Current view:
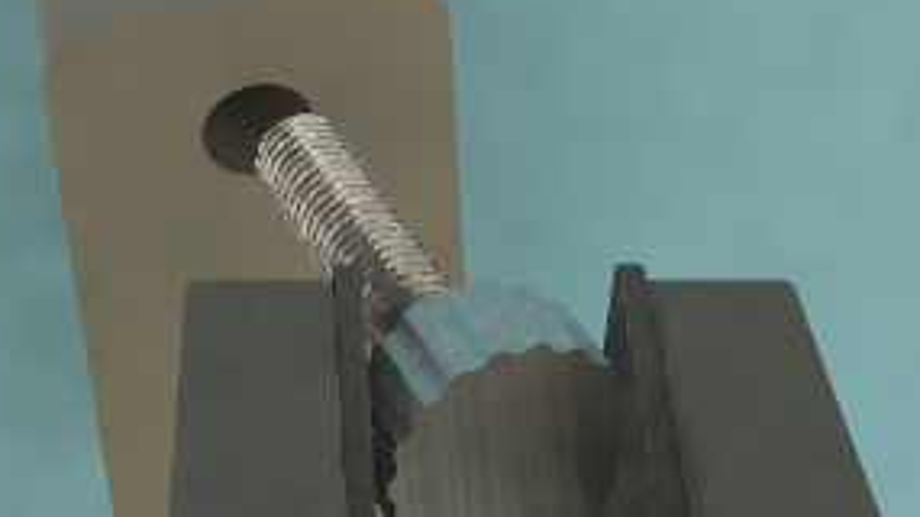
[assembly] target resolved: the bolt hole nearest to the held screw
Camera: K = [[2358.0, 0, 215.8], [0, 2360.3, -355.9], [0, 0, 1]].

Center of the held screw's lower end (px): [297, 151]
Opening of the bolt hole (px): [258, 130]
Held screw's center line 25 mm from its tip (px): [497, 438]
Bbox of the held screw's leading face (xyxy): [254, 112, 339, 191]
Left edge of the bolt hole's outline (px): [203, 145]
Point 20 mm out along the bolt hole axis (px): [328, 403]
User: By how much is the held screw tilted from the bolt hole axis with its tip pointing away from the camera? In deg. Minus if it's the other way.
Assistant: 6
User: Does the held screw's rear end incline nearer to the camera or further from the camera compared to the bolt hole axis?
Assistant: Nearer
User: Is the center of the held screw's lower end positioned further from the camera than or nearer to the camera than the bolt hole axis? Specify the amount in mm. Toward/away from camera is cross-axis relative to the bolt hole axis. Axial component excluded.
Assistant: Nearer, 0.6 mm
